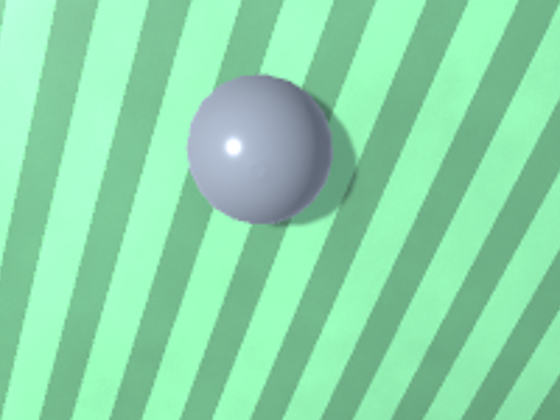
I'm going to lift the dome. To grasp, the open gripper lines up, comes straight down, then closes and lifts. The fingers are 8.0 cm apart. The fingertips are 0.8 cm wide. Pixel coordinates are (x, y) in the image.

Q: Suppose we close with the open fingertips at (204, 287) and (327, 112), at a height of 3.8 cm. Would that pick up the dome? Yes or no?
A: No
